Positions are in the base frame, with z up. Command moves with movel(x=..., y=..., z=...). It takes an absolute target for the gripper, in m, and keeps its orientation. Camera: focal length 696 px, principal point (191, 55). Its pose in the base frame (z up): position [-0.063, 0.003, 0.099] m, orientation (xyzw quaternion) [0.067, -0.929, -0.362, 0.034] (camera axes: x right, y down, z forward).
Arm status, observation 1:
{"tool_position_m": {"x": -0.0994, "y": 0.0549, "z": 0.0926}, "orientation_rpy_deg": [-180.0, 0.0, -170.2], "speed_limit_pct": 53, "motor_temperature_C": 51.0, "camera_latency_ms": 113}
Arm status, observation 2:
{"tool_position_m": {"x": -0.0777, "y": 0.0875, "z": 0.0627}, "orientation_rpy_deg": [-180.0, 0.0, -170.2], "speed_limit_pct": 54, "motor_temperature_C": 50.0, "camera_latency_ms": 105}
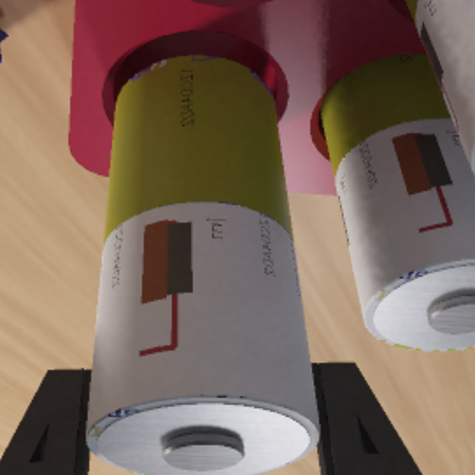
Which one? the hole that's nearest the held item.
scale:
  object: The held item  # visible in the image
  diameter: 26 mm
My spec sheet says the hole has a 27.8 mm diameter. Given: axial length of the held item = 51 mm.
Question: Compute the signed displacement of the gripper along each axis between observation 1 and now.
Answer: {"x": 0.0217, "y": 0.0326, "z": -0.0299}

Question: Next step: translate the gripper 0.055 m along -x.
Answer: movel(x=-0.1327, y=0.0875, z=0.0627)

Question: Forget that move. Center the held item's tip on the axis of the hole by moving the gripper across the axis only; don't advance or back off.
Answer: movel(x=-0.0778, y=0.0876, z=0.0627)
